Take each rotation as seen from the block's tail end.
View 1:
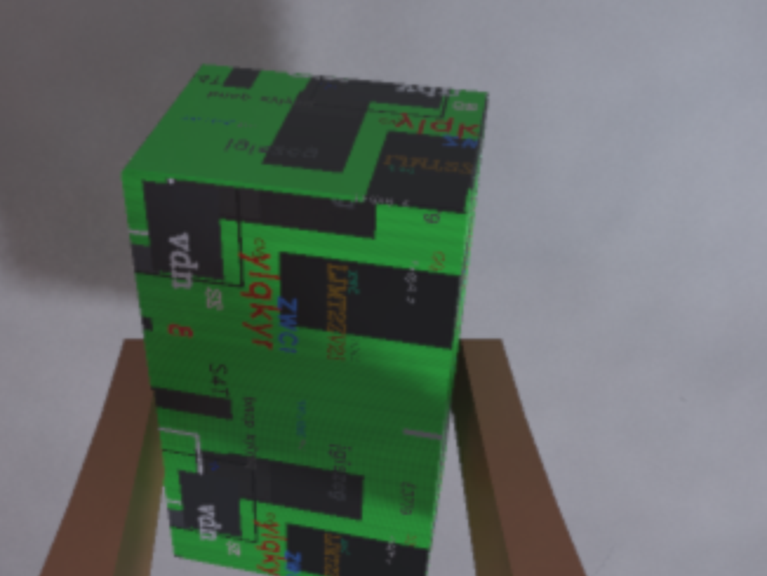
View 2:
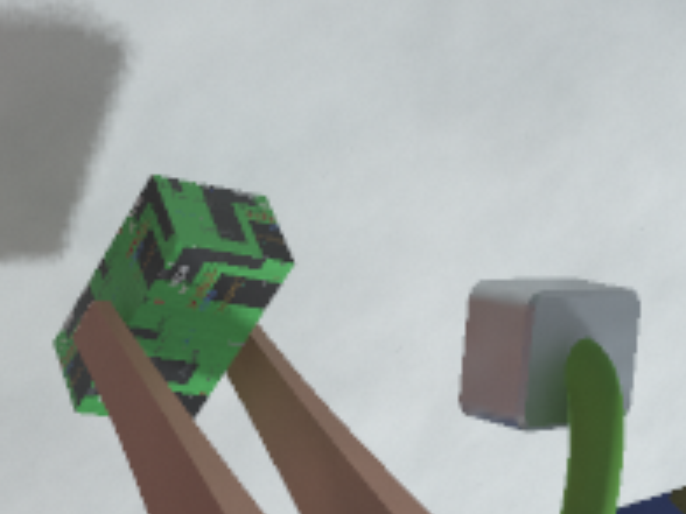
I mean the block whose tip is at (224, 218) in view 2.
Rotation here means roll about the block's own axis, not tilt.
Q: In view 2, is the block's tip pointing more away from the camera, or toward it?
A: Toward

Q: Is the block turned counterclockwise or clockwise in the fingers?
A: Counterclockwise
